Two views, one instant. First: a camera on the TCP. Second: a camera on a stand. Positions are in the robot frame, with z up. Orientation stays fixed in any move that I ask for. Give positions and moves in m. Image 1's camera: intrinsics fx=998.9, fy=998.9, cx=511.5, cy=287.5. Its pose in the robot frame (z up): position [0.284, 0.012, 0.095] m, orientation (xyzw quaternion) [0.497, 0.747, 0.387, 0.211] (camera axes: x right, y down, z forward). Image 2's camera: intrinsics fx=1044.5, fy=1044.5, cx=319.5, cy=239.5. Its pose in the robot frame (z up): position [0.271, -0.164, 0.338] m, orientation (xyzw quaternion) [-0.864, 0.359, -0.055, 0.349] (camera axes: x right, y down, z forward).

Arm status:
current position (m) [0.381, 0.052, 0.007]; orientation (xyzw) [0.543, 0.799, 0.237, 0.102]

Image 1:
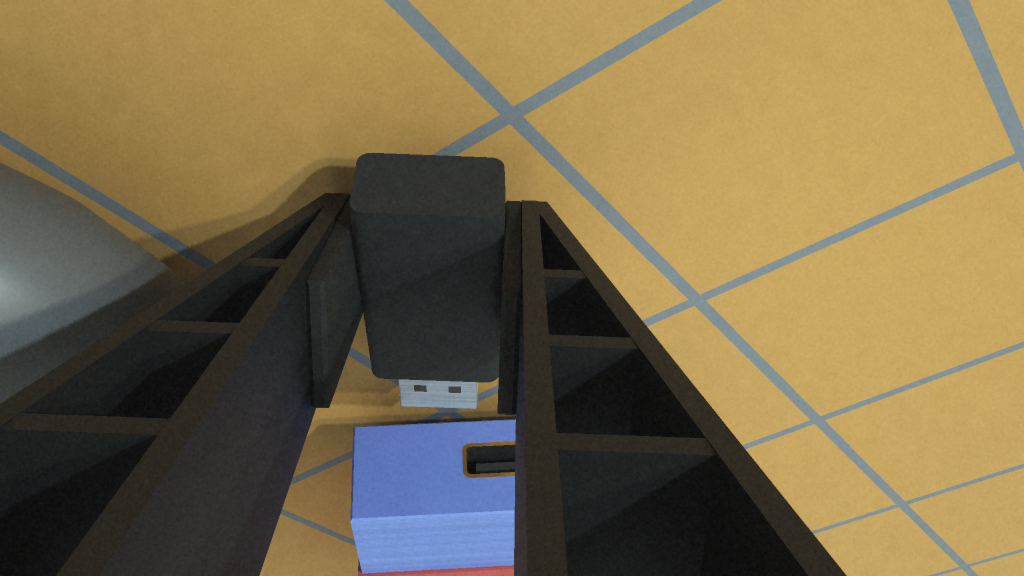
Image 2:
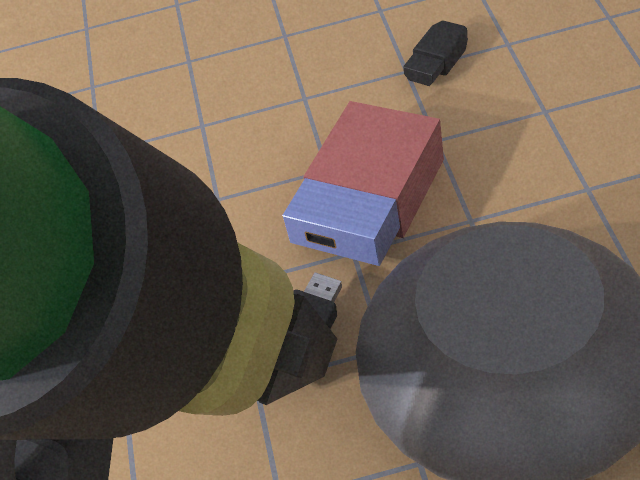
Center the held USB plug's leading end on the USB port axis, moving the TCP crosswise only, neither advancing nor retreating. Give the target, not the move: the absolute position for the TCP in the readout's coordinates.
[0.377, 0.062, 0.010]
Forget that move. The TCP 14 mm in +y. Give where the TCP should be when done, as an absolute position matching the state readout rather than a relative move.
[0.381, 0.066, 0.007]
